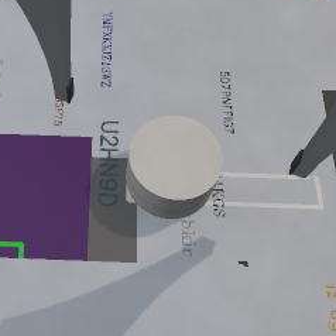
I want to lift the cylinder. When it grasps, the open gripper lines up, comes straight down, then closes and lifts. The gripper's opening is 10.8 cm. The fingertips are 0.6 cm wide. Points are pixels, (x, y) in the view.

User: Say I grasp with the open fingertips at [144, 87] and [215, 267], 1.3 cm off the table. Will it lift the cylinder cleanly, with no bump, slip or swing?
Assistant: Yes.
